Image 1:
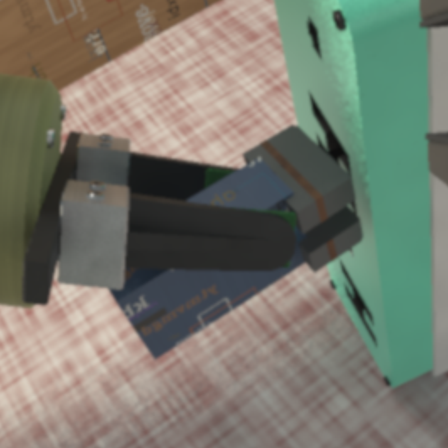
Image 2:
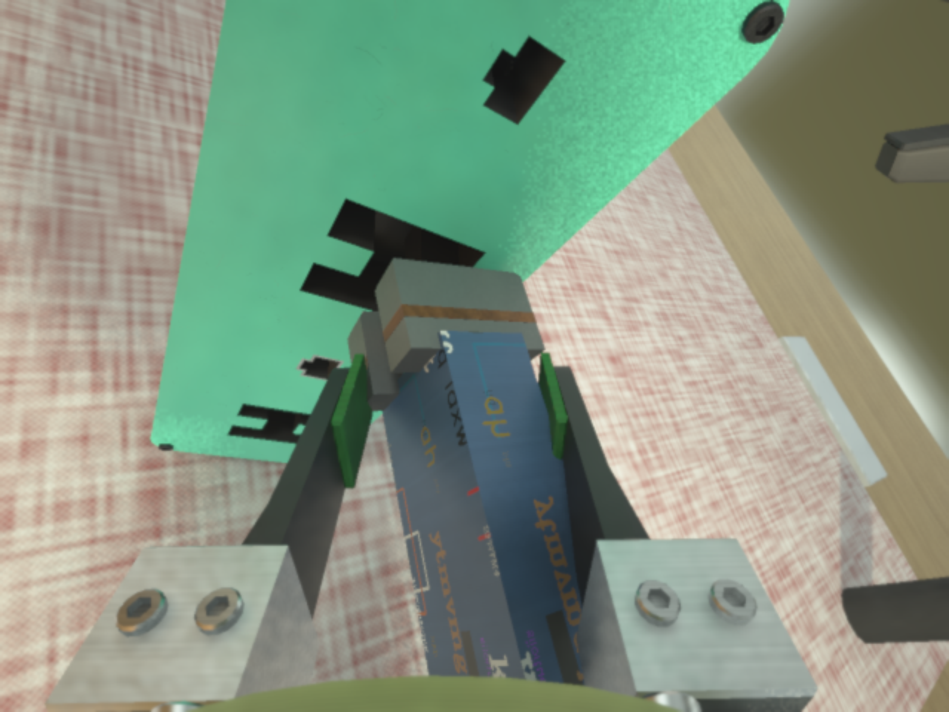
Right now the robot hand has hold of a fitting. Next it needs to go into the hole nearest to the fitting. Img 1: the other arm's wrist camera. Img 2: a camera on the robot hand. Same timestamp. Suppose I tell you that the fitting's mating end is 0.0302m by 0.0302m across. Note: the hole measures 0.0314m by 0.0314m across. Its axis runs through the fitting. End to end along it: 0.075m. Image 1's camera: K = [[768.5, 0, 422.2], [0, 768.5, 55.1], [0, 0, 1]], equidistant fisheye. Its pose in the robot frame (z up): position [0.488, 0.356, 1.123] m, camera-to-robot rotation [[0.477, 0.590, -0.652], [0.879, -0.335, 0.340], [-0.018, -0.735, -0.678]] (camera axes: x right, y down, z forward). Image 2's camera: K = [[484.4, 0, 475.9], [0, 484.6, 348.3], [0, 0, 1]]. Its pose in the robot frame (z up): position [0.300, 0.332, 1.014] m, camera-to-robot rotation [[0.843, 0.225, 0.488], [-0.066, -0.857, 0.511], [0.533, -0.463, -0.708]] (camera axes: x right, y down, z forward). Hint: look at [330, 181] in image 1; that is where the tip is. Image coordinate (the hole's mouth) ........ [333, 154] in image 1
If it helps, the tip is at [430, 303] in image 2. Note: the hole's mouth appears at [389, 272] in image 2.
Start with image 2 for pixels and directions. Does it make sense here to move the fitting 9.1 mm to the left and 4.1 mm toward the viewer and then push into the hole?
Not yet. Swing the fitting's tail end 11° to the left and 5° toward the viewer, pivoting on its tip. Turn it 4° clockwise, as seen from its tail end. Then make that move, and slide it straight in.
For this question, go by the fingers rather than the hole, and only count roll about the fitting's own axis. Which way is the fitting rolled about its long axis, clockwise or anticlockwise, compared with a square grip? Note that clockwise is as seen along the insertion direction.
Clockwise
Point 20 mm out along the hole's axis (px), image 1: [275, 177]
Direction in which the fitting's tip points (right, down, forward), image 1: [0.76, -0.45, 0.47]
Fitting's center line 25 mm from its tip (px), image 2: [454, 405]
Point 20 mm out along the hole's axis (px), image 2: [387, 348]
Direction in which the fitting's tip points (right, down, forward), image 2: [-0.24, -0.89, 0.40]
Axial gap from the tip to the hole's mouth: 5.4 mm
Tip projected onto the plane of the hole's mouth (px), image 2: [429, 284]
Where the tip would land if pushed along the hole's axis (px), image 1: [345, 175]
